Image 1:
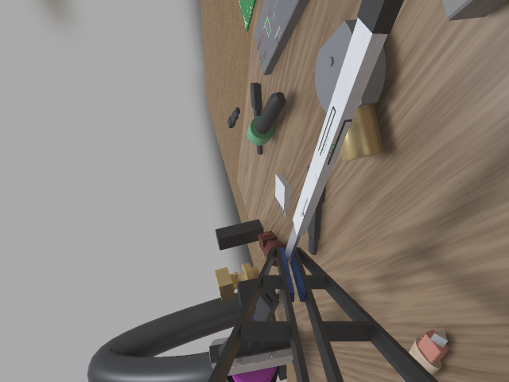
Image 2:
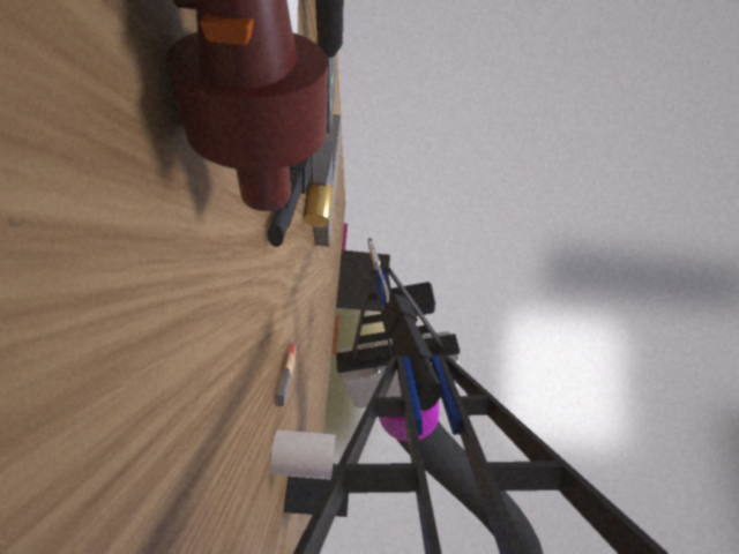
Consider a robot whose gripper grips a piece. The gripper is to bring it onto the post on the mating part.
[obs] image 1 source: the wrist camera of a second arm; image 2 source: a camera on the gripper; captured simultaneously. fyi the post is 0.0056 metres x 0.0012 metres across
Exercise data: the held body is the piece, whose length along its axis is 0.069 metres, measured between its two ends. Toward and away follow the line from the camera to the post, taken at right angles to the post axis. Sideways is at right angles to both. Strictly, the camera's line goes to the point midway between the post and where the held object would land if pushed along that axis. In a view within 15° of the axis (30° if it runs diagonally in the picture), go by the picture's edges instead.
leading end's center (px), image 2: (394, 307)
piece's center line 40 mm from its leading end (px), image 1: (261, 316)
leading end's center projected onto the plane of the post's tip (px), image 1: (274, 279)
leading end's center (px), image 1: (268, 297)
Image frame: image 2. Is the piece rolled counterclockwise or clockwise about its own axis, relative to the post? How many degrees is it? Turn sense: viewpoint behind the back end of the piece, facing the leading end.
clockwise, 33.3 deg
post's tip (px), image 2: (387, 297)
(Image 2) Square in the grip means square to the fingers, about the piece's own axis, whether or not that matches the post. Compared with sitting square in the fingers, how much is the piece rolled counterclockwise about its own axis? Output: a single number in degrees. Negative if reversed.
-29.2
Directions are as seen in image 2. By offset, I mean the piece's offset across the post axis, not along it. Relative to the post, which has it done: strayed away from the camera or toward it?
toward
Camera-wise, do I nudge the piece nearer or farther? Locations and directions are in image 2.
farther
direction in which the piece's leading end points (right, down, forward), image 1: [0.08, -0.62, -0.78]
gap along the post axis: 26.3 mm
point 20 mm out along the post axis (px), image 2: (392, 311)
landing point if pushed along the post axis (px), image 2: (387, 288)
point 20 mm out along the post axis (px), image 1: (271, 301)
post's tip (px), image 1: (276, 288)
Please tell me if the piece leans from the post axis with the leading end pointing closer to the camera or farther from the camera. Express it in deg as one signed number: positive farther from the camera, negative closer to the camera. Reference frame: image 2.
0.9
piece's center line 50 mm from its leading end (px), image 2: (416, 363)
